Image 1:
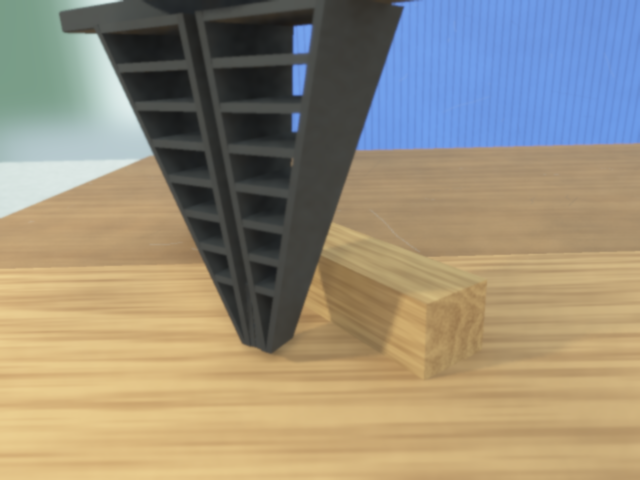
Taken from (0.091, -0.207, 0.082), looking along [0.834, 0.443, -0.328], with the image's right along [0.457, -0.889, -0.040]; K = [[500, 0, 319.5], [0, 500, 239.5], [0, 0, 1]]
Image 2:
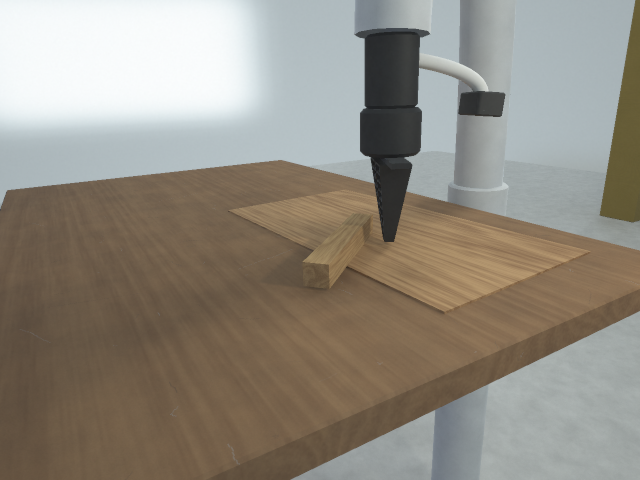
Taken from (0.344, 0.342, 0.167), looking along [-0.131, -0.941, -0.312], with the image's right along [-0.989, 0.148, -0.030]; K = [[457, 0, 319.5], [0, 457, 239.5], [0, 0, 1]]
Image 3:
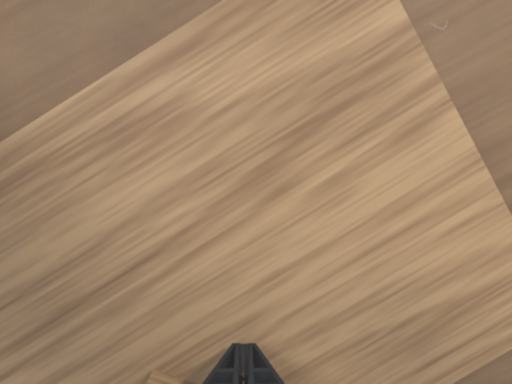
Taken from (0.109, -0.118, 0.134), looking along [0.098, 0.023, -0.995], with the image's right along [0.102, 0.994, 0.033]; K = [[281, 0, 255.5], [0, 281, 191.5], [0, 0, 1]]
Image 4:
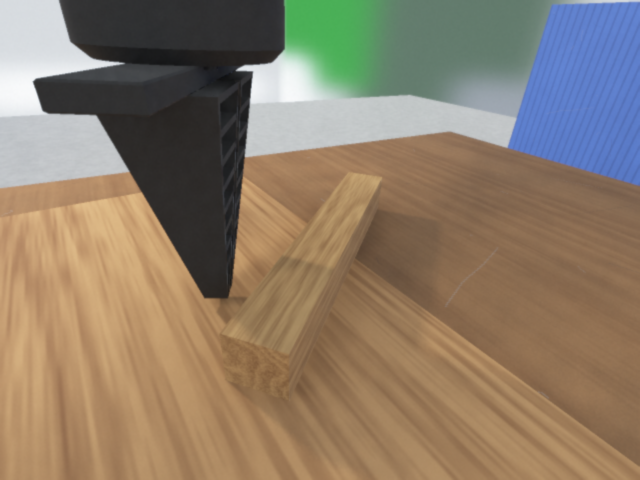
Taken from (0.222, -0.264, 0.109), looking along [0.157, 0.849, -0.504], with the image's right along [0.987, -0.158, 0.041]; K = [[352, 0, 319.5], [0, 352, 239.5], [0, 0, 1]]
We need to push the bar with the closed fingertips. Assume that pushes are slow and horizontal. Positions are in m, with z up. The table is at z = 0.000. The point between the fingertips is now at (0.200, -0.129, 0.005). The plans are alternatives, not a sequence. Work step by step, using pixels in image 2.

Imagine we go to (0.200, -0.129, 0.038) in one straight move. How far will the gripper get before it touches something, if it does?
Path of the gripper's tip: (388, 240) to (389, 211)
Height above the table: 0.005 m to 0.038 m
Nothing is in the way.
Answer: All the way

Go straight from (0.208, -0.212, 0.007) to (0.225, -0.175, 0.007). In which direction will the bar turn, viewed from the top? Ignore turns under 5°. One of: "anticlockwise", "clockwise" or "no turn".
Center of mass: (343, 245)
Path: (363, 219) to (357, 228)
The line of the push goes through the center of mass.
That leaves almost no lever to turn it.
Answer: no turn

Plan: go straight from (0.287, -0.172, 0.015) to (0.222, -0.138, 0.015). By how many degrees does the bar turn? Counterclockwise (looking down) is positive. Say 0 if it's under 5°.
Center of mass: (343, 245)
Path: (306, 226) to (367, 230)
Looking along the push, its line passes 0.044 m left of the center of mass.
Pushing on the left turns it clockwise.
Answer: -22
